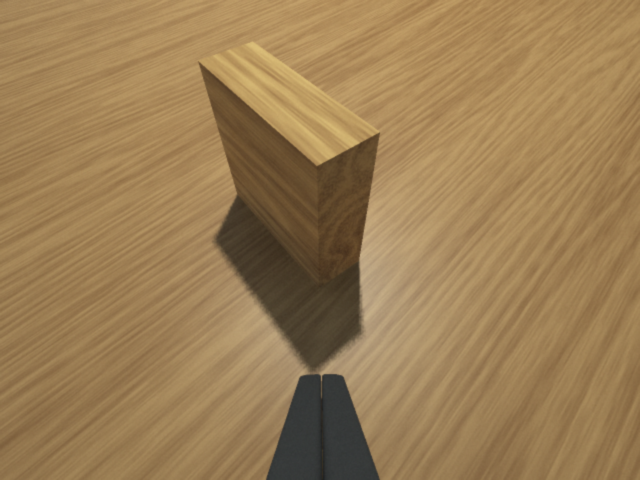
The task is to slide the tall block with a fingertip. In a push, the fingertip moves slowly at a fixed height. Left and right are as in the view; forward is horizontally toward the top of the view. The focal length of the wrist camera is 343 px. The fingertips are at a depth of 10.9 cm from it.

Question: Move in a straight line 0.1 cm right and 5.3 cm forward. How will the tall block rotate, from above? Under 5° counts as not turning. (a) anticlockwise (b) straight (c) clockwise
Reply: a

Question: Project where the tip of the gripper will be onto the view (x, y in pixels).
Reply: [323, 243]

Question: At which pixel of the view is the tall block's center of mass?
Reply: [287, 172]

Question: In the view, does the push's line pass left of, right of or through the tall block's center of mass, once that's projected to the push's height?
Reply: Right of it
